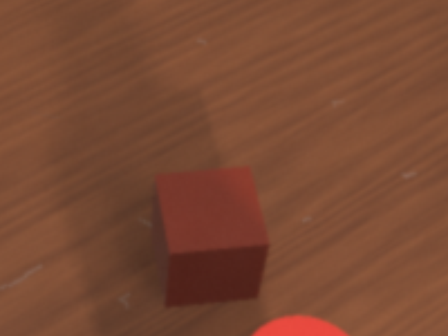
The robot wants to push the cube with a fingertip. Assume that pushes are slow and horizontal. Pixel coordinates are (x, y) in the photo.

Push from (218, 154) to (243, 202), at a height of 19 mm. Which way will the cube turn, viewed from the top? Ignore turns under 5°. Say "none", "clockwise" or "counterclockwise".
clockwise
